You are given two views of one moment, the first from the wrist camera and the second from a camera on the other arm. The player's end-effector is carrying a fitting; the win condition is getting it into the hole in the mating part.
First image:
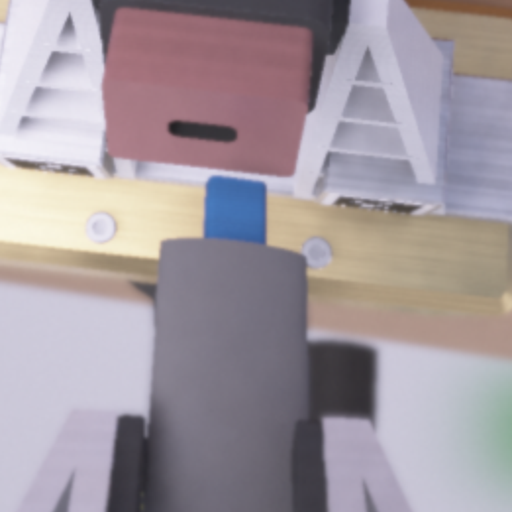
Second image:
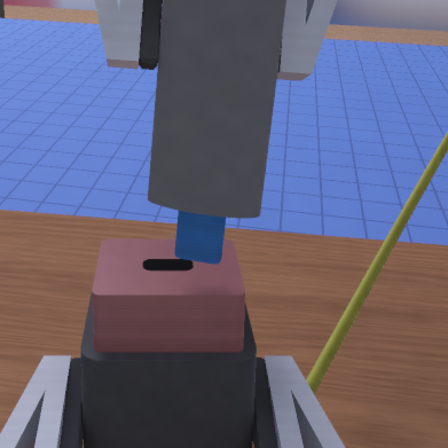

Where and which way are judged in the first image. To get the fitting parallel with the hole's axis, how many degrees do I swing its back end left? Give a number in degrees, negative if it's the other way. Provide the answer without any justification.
+4
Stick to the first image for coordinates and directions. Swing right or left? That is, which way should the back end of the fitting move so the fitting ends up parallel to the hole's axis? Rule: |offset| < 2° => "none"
left
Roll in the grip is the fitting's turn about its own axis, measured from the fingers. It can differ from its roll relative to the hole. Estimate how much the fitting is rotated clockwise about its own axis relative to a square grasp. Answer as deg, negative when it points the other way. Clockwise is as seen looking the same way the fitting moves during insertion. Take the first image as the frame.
+12
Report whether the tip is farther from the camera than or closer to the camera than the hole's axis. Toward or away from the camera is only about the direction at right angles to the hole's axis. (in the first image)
farther
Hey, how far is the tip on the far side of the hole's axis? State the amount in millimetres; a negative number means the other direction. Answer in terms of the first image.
+3.5
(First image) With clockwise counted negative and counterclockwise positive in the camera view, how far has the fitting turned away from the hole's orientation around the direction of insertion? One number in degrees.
-11°
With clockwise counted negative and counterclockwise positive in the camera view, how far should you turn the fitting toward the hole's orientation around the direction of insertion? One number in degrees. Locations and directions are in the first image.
+11°
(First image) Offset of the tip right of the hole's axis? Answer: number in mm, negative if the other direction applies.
+3.5
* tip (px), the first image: x=236, y=183
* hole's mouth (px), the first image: x=202, y=131
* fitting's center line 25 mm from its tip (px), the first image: x=228, y=486
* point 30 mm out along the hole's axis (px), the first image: x=153, y=499
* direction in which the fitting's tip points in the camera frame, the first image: [0.03, -0.82, 0.58]
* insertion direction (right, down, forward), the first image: [0.10, -0.81, 0.58]
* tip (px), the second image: x=197, y=257
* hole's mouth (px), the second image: x=167, y=264
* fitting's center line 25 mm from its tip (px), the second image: x=219, y=44
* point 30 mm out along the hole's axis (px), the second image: x=168, y=19
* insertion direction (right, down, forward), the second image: [0.00, 0.97, 0.23]
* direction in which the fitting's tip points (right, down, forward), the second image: [-0.08, 0.97, 0.23]
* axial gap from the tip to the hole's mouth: 2.8 mm
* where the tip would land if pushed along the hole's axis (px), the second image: x=197, y=279
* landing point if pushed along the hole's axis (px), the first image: x=239, y=154
